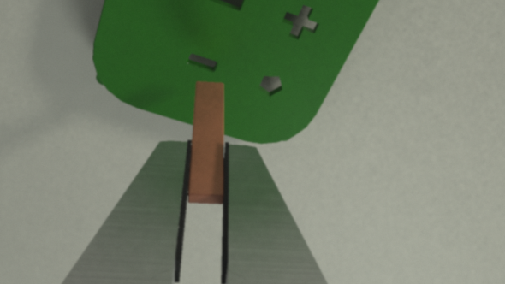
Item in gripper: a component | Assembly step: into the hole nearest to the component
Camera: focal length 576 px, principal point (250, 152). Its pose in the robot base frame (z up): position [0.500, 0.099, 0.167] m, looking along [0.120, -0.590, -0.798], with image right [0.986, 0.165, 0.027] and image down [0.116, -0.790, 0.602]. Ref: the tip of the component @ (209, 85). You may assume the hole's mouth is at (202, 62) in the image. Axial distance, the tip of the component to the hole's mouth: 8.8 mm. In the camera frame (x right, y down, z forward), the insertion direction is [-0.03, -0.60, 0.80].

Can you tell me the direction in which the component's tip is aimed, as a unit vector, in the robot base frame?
[-0.01, 0.03, -1.00]
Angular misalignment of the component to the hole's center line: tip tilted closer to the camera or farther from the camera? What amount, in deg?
Closer, 1°
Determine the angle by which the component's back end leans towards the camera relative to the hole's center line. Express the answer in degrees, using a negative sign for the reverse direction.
-1
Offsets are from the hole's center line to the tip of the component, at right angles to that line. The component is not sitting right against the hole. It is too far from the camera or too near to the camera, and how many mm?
Too far from the camera, by 2.5 mm.
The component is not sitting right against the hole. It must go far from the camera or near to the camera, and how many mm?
Near to the camera, by 2.5 mm.
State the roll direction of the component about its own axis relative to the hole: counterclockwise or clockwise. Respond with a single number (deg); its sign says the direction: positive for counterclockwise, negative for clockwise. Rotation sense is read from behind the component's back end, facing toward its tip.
16
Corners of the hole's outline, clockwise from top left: (190, 53), (217, 62), (213, 71), (187, 62)
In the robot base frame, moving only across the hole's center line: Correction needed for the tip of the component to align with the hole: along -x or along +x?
-x
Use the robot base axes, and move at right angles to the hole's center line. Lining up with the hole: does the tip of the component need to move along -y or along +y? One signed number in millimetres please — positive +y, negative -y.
2.4
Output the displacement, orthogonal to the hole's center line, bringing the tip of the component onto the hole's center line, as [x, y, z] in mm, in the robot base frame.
[-2.8, 2.4, 0.0]
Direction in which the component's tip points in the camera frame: [-0.04, -0.62, 0.78]
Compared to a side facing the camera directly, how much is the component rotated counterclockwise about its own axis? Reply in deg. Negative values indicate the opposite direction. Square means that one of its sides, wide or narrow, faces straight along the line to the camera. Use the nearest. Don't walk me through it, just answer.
-1
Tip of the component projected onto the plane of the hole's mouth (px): (210, 70)
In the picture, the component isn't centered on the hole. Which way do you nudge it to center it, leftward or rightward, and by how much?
Leftward, 2.7 mm
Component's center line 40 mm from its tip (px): (206, 176)
